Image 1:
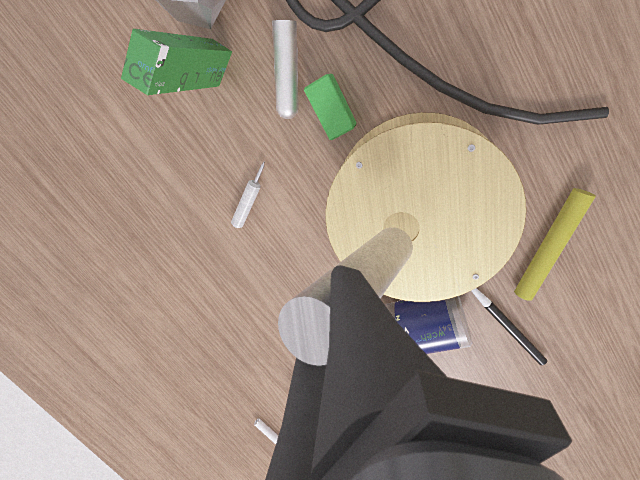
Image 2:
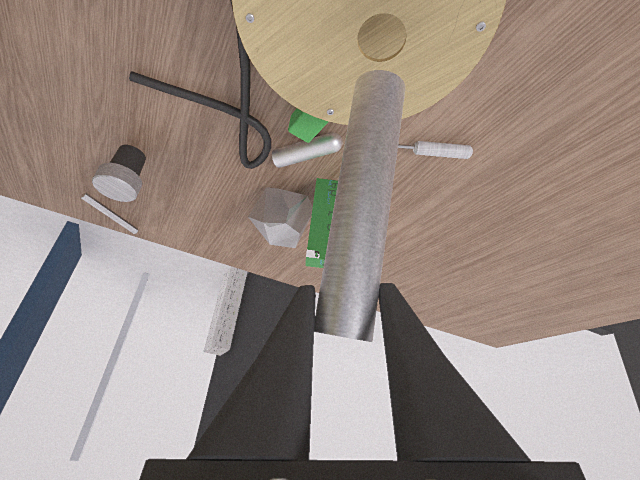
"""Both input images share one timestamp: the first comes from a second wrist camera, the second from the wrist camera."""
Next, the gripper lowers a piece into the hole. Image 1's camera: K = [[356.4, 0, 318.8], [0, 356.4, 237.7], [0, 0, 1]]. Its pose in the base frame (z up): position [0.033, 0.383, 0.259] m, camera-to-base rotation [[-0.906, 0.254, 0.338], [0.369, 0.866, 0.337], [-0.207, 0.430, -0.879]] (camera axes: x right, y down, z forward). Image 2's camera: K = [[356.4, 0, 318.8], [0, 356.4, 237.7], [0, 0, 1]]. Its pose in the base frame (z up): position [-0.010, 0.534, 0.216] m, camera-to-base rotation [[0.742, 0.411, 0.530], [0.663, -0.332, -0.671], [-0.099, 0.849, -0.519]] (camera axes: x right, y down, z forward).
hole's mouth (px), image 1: (401, 228)
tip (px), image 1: (393, 246)
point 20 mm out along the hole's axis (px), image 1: (400, 242)
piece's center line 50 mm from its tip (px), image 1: (366, 274)
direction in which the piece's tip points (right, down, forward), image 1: [0.42, -0.22, 0.88]
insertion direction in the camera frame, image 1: [0.21, -0.43, 0.88]
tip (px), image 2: (379, 88)
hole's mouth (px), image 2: (381, 38)
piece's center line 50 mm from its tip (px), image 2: (363, 194)
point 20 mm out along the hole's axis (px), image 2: (381, 64)
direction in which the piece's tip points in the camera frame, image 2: [0.17, -0.95, 0.25]
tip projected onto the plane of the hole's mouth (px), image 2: (380, 49)
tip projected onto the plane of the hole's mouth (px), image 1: (394, 225)
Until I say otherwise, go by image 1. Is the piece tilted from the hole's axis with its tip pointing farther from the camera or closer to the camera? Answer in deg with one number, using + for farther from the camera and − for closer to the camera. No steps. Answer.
+12
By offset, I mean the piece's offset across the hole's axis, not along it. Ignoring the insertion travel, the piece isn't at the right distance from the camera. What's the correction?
Move it farther from the camera.
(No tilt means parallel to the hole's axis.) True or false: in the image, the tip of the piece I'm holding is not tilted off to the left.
True
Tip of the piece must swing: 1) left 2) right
1
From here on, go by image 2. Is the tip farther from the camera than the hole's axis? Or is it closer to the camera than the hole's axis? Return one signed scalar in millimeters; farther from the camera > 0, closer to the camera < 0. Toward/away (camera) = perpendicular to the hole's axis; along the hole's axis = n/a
+5
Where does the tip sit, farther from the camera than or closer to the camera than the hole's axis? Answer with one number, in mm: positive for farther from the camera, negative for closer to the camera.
+5
